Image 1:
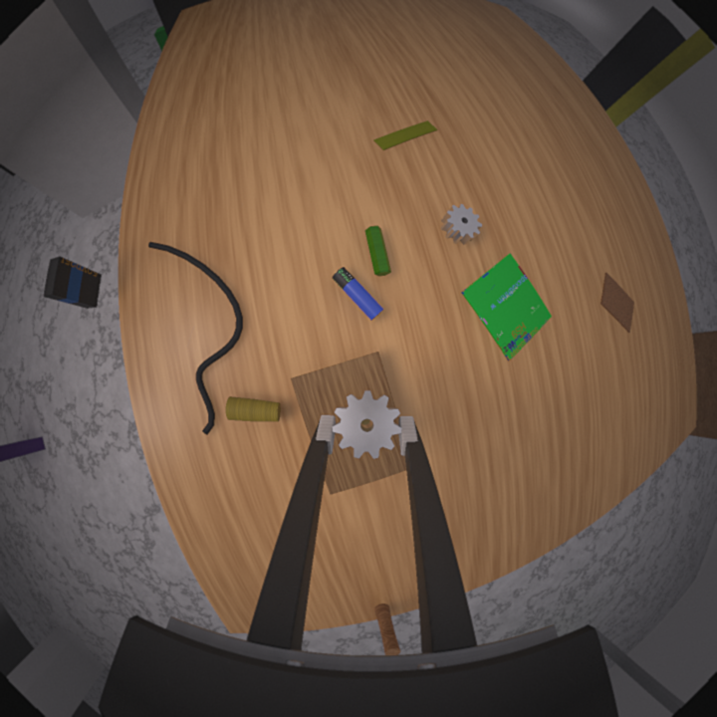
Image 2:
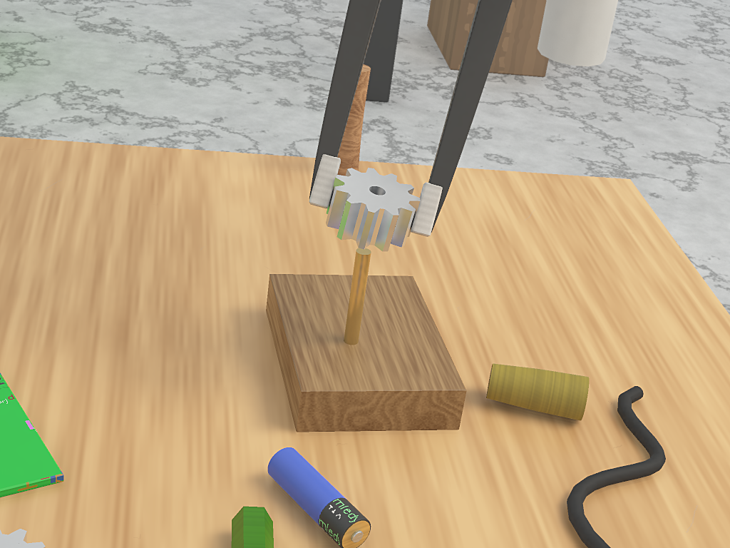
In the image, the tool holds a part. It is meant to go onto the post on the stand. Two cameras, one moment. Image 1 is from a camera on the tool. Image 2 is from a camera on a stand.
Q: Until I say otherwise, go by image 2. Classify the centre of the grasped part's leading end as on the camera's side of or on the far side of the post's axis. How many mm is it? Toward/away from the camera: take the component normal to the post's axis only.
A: camera's side, 1 mm
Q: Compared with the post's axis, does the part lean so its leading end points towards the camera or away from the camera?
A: away
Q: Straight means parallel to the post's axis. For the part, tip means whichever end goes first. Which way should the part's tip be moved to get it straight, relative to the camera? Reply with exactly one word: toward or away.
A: toward
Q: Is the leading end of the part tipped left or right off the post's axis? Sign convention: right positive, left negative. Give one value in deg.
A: -7
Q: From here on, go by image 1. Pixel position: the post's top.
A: (365, 419)
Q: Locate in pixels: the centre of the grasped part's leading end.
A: (367, 422)
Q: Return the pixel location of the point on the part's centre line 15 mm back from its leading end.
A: (367, 424)
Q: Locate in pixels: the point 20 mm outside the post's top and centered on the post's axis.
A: (368, 425)
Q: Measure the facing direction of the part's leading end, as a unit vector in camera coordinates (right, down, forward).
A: [0.03, 0.12, 0.99]
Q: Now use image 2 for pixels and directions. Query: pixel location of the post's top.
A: (363, 251)
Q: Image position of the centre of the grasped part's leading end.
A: (367, 226)
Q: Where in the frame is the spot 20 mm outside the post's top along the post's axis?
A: (369, 209)
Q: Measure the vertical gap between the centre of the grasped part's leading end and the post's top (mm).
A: 12 mm
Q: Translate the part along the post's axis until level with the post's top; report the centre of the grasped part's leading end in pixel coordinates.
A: (363, 252)
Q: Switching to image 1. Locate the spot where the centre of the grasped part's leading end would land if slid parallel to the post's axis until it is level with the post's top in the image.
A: (364, 418)
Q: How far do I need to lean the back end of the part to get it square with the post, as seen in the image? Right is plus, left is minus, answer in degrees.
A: 7°
